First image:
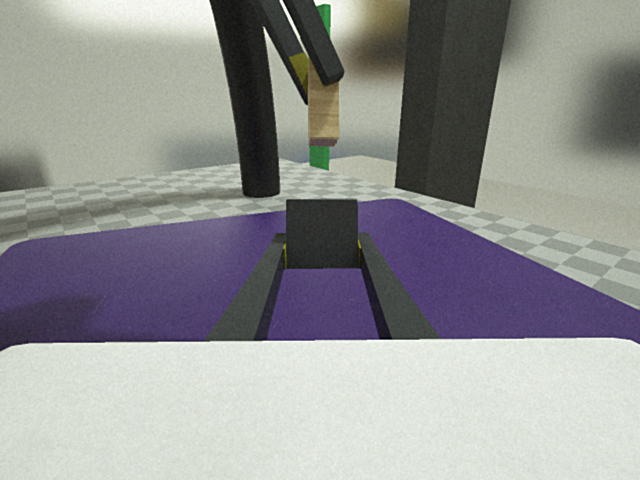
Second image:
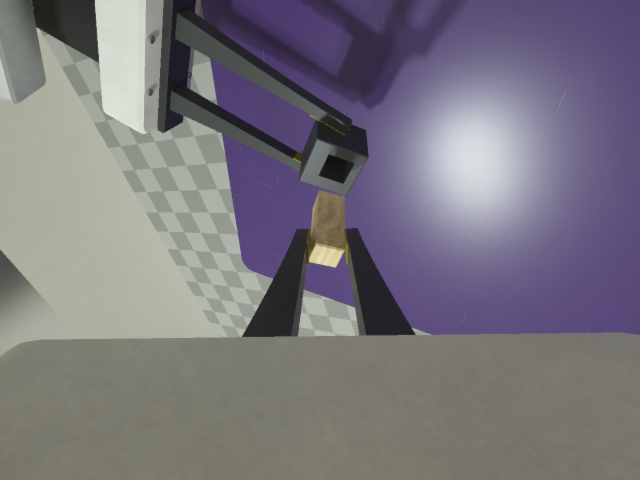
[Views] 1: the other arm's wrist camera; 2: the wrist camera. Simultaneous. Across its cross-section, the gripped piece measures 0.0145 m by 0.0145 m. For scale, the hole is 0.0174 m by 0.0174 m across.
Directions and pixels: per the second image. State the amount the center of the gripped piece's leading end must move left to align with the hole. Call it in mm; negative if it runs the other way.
-4.3
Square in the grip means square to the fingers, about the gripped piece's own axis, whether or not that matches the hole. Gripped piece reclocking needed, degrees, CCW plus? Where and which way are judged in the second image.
+17°
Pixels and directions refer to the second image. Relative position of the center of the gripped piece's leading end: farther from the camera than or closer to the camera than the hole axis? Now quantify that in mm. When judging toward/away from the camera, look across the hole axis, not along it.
farther, 0.4 mm
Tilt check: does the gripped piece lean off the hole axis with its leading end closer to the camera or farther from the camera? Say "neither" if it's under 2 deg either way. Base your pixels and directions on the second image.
neither
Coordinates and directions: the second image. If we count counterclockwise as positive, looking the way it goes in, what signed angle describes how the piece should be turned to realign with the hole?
-5°
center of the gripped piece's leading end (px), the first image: [323, 142]
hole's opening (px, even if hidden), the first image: [319, 203]
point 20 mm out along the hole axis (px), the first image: [319, 164]
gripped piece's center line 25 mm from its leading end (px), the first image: [322, 94]
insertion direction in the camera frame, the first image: [0.01, 1.00, -0.02]
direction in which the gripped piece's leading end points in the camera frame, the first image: [0.01, 1.00, -0.02]
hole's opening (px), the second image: [336, 169]
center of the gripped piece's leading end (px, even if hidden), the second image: [328, 201]
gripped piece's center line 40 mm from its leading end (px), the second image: [326, 255]
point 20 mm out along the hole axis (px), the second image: [336, 189]
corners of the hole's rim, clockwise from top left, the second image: [328, 154], [354, 163], [343, 184], [318, 175]
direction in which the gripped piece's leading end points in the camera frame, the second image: [0.03, -0.73, 0.69]
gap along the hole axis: 30.4 mm
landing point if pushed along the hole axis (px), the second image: [329, 170]
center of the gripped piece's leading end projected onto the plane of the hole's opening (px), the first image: [323, 202]
